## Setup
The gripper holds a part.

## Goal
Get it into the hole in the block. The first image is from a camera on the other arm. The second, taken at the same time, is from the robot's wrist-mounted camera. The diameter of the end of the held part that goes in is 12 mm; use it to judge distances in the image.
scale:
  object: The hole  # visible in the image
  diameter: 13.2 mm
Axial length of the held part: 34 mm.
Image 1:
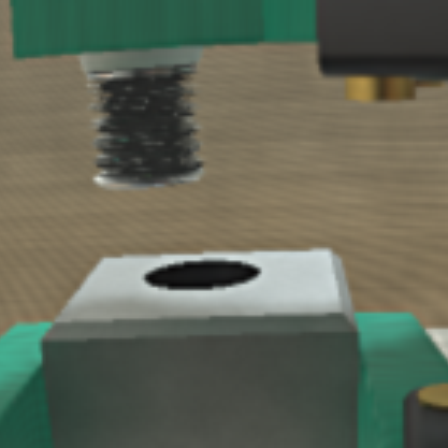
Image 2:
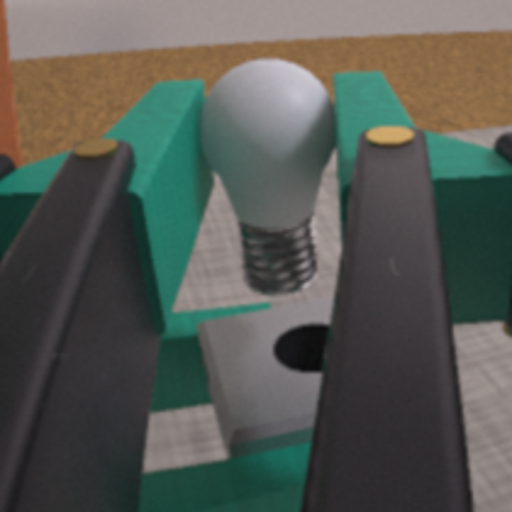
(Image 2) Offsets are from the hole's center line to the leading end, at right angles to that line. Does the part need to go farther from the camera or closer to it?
Closer to the camera, by 3.8 mm.
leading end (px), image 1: (149, 179)
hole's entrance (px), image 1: (202, 274)
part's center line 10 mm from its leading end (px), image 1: (143, 85)
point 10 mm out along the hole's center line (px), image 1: (197, 185)
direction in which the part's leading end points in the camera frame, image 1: [0.04, 0.93, 0.36]
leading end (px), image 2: (280, 277)
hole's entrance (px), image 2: (313, 347)
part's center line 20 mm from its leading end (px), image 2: (270, 159)
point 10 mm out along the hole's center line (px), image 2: (310, 296)
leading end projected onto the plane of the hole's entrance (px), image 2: (286, 335)
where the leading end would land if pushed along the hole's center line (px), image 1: (156, 283)
